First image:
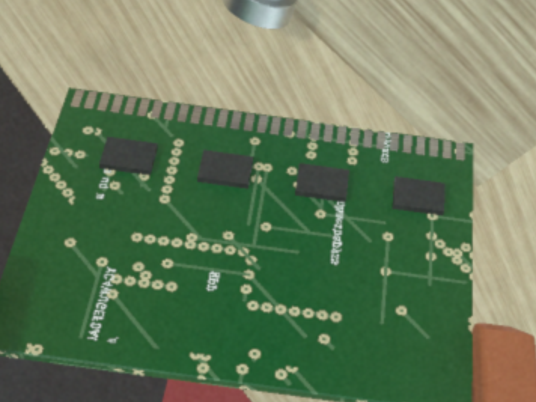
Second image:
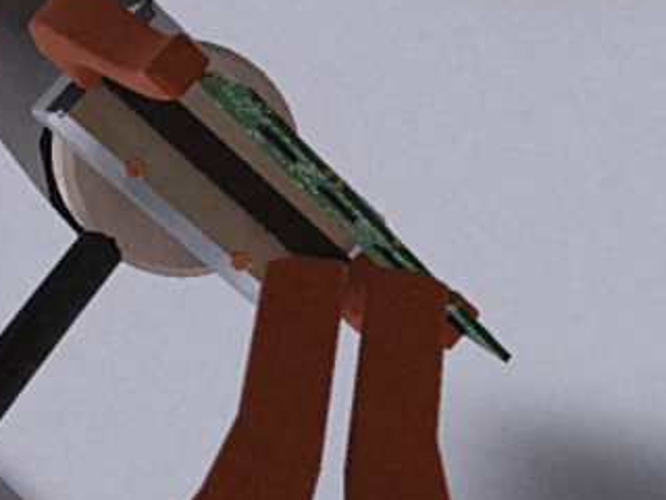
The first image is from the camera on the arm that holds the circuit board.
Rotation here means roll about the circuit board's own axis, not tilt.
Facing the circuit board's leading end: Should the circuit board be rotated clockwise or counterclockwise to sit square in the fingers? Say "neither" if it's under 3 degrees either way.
neither

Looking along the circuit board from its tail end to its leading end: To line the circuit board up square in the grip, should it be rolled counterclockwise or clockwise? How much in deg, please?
2 degrees clockwise

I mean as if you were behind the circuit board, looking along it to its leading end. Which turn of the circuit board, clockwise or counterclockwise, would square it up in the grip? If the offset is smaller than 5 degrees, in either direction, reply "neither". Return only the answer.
neither

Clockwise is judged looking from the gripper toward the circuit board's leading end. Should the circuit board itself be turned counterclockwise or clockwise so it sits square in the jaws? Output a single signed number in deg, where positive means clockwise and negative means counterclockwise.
2
